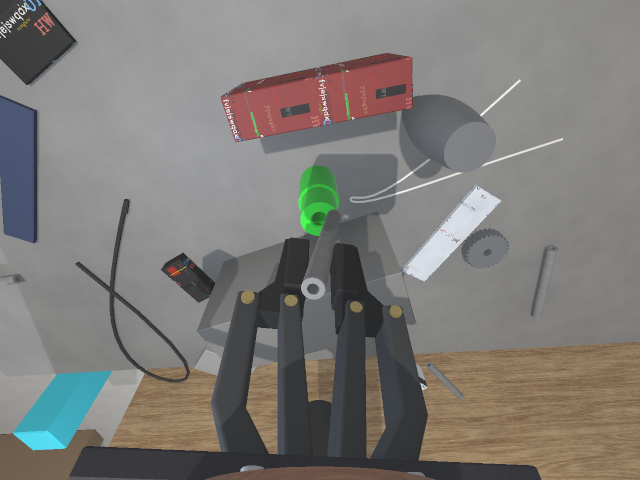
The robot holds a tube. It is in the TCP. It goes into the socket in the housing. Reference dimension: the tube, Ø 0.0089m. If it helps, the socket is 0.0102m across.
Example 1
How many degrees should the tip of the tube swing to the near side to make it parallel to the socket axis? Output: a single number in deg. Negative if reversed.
13

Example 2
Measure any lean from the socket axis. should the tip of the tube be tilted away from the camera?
no

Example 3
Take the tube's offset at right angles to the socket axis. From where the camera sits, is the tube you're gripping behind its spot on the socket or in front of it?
In front
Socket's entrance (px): (319,219)
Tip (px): (333,216)
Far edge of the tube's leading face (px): (333,222)
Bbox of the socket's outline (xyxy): [312, 212, 327, 226]
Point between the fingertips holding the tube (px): (319,251)
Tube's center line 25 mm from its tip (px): (330,228)
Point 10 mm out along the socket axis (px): (320,227)
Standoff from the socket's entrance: 0.002 m
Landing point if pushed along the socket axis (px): (333,214)
